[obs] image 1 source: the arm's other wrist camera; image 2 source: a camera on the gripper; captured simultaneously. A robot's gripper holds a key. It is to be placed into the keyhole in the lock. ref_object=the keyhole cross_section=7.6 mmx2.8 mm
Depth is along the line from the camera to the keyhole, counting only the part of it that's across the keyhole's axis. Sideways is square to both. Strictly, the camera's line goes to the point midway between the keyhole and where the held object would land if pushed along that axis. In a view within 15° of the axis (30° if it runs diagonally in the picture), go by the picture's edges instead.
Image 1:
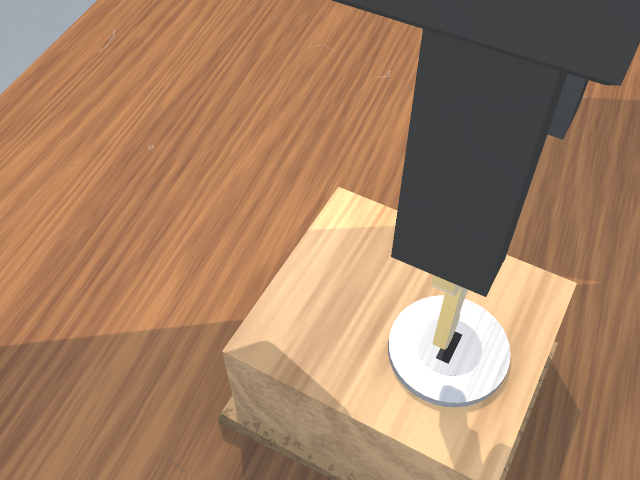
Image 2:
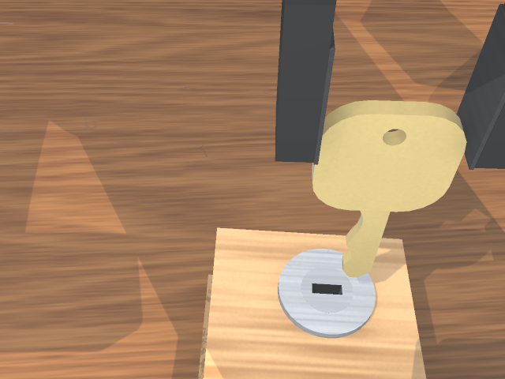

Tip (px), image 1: (443, 340)
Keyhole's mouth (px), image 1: (449, 346)
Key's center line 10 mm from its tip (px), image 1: (451, 311)
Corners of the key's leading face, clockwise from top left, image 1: (439, 334), (451, 339), (447, 347), (435, 342)
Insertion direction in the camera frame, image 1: [0.01, 0.60, 0.80]
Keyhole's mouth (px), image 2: (327, 289)
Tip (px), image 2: (352, 272)
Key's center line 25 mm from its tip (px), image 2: (371, 208)
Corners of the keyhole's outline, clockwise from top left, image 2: (311, 283), (341, 285), (342, 294), (312, 293)
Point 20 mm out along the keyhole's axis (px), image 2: (341, 243)
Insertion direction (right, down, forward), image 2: [-0.06, 0.65, 0.76]
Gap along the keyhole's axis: 0.009 m
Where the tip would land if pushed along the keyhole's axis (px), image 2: (345, 292)
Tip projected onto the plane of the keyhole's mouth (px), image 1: (437, 363)

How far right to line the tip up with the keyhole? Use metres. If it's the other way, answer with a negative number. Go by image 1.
0.001

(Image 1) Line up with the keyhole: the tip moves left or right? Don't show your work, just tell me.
Right

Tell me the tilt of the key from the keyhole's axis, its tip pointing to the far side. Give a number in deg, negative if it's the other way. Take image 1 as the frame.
-3

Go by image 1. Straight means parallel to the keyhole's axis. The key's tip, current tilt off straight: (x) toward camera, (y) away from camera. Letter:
x

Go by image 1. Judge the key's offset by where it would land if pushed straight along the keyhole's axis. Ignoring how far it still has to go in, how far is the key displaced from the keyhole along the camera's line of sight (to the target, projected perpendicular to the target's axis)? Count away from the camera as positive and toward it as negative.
-5 mm
